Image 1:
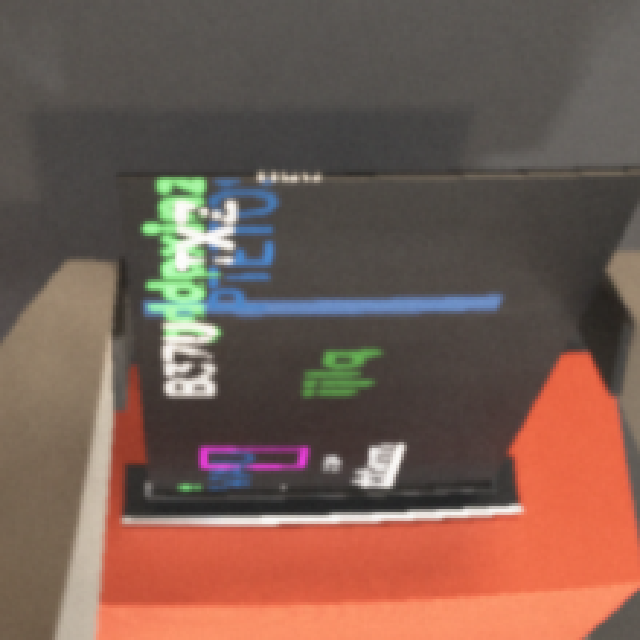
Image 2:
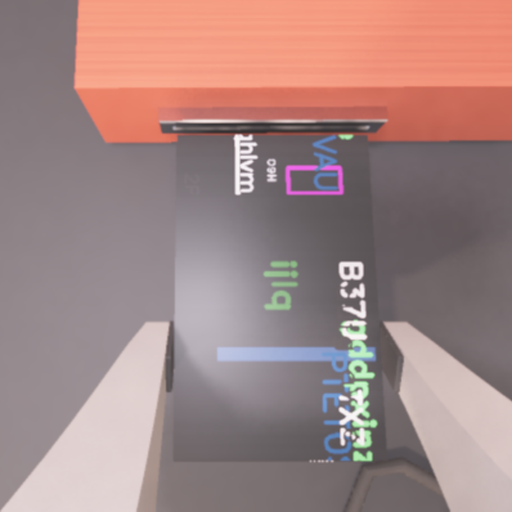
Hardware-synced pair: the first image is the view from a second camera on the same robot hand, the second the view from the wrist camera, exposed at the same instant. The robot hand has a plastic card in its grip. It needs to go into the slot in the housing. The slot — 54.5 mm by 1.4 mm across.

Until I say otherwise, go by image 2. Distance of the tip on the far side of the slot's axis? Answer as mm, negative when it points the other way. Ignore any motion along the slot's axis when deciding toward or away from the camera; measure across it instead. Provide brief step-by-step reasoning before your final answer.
Image 2: tip at [272, 135], slot at [271, 127]
Image 1: tip at [323, 484], slot at [323, 489]
Let g be the gap along the axis, d the offset away from image 2's camera, and s the offset to the right in image 2
s ≈ 0.2 mm
In image 2 it looks 2.1 mm out along the axis: 0.94 g + 0.34 d = 2.1
In image 1 it looks 0.8 mm out along the axis: 0.35 g + 0.87 d - 0.36 s = 0.8
Solving: g = 2.2 mm, d = 0.1 mm
Final answer: +0.1
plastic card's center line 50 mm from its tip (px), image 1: [357, 342]
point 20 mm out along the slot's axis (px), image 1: [334, 443]
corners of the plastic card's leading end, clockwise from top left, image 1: [158, 483], [483, 475], [484, 480], [158, 488]
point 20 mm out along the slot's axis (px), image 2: [273, 196]
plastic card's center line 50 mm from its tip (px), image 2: [276, 315]
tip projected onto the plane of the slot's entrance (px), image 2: [271, 128]
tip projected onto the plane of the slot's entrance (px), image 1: [322, 489]
